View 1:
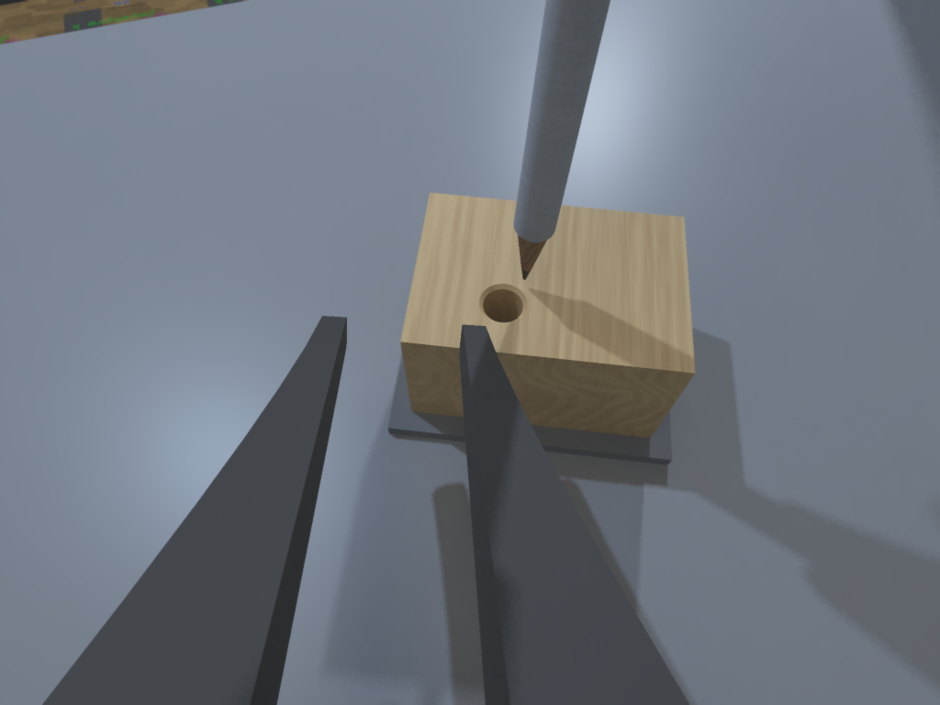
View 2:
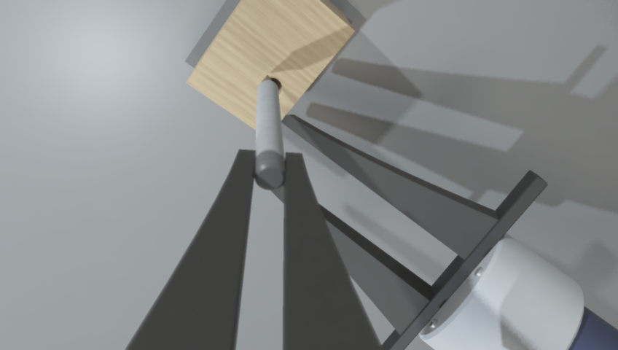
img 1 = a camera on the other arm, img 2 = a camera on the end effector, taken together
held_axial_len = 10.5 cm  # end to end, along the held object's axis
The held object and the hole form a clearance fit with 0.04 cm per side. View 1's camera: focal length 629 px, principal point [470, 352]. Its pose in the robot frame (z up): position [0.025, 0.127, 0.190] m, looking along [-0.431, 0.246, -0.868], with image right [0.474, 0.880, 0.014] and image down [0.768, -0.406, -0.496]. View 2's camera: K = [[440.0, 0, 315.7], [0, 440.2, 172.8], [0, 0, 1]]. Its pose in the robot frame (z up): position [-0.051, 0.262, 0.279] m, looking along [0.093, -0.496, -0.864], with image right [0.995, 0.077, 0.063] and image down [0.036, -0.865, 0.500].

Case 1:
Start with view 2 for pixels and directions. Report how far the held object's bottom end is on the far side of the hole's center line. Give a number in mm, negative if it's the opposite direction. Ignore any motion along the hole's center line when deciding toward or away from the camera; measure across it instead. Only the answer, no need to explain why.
-8
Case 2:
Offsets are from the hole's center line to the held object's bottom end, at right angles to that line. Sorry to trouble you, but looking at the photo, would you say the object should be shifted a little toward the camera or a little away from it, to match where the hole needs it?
away
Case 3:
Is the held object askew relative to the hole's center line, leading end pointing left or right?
Left
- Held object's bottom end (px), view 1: [524, 278]
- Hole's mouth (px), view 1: [503, 303]
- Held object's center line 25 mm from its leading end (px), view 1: [536, 218]
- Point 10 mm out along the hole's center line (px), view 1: [505, 281]
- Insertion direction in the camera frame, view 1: [-0.01, 0.50, 0.87]
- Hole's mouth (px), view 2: [271, 88]
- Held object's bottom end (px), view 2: [267, 75]
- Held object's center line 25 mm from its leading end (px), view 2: [267, 92]
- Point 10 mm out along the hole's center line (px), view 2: [271, 94]
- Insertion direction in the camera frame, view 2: [-0.06, -0.50, 0.86]
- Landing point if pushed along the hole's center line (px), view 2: [267, 73]
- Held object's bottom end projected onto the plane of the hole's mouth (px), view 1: [523, 286]
